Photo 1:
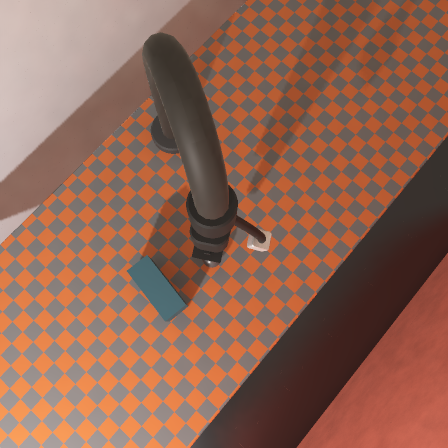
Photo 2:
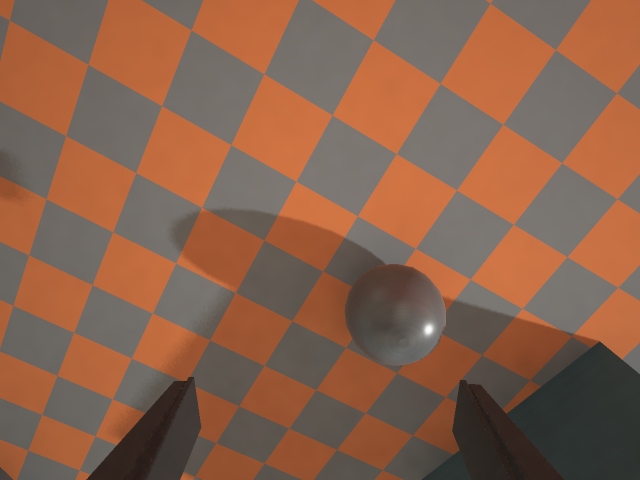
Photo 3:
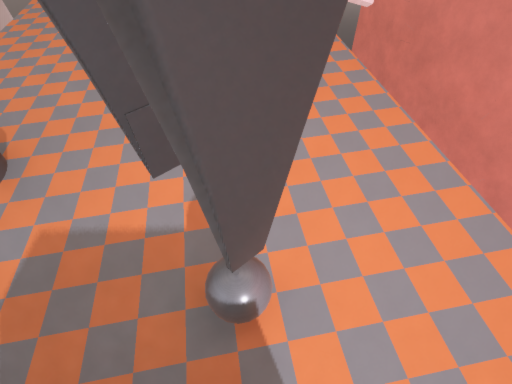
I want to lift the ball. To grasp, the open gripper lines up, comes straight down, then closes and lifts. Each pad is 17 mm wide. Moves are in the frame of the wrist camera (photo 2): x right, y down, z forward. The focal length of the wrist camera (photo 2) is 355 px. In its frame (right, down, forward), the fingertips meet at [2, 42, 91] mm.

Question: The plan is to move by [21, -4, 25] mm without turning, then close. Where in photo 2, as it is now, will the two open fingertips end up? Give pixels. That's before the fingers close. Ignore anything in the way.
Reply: [288, 355] and [491, 357]

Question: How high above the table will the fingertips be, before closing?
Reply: 40 mm

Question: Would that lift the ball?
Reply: No

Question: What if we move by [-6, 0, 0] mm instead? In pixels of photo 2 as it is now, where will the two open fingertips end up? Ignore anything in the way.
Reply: [176, 402] and [433, 405]

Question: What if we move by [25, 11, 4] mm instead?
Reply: [296, 437] and [544, 441]

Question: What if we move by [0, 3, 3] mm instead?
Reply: [202, 408] and [450, 411]

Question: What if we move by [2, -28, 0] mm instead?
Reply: [206, 295] and [463, 296]

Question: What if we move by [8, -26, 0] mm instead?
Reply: [228, 300] and [486, 302]

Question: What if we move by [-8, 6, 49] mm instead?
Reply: [219, 362] and [386, 364]

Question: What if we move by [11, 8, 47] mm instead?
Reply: [268, 366] and [438, 368]
